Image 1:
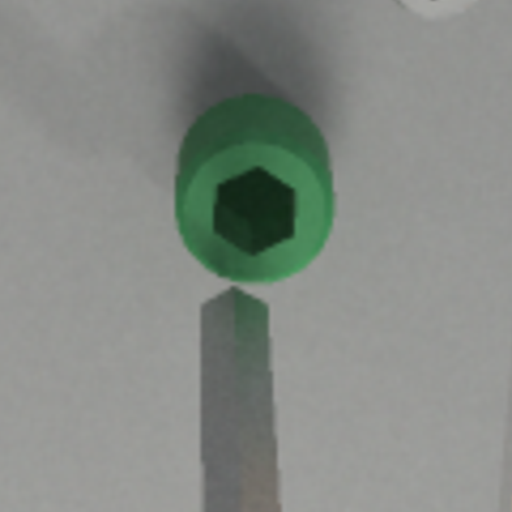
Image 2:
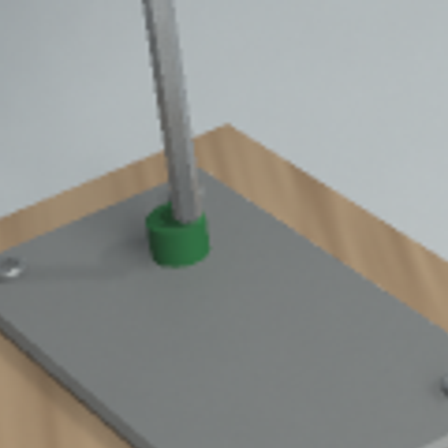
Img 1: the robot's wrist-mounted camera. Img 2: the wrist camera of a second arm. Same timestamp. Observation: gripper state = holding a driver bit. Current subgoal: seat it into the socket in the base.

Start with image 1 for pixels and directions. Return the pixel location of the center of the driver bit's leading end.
[234, 321]
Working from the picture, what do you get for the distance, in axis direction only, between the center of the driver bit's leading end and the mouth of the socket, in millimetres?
1.6
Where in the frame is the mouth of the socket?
[254, 211]
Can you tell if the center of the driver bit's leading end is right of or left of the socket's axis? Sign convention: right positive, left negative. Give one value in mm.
-0.9
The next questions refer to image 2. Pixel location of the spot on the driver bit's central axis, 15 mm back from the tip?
[170, 92]
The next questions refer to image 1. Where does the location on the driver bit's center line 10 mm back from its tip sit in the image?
[237, 428]
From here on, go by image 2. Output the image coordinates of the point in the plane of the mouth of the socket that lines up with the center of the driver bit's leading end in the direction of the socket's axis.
[190, 230]
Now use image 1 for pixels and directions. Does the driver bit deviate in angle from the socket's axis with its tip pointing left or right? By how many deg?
0.7 degrees left
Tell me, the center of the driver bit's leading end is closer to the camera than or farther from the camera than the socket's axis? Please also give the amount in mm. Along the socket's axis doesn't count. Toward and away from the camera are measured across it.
4.0 mm farther
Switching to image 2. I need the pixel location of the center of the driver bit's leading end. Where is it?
[188, 217]
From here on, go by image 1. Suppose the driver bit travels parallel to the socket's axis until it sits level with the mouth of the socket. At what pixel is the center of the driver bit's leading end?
[234, 305]
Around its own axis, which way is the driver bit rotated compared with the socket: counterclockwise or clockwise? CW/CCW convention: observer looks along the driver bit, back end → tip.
Counterclockwise
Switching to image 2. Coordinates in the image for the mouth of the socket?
[175, 214]
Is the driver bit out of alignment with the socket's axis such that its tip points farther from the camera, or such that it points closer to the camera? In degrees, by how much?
1.0 degrees closer
